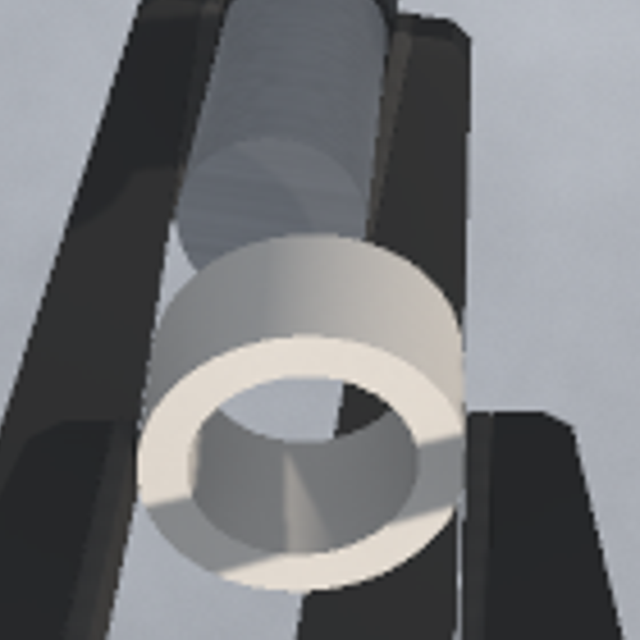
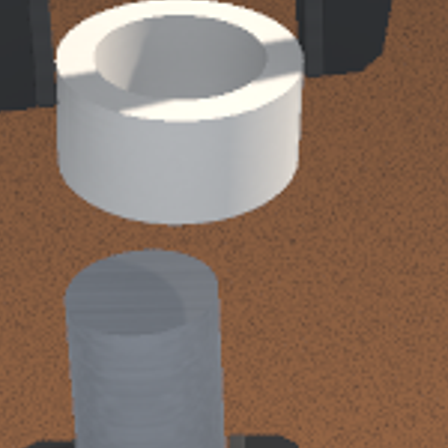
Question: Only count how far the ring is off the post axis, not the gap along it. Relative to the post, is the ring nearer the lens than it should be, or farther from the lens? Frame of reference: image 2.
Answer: Nearer
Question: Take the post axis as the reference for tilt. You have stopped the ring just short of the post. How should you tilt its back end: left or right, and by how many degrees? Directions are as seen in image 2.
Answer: Left, 3°
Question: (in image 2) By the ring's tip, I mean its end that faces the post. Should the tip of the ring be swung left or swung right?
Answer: It should be swung right.
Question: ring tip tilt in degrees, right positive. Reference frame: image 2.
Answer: -3
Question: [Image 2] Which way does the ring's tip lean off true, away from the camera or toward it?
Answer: Away
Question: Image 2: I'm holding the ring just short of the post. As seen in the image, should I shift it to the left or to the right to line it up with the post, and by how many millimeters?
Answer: To the left, 4.0 mm
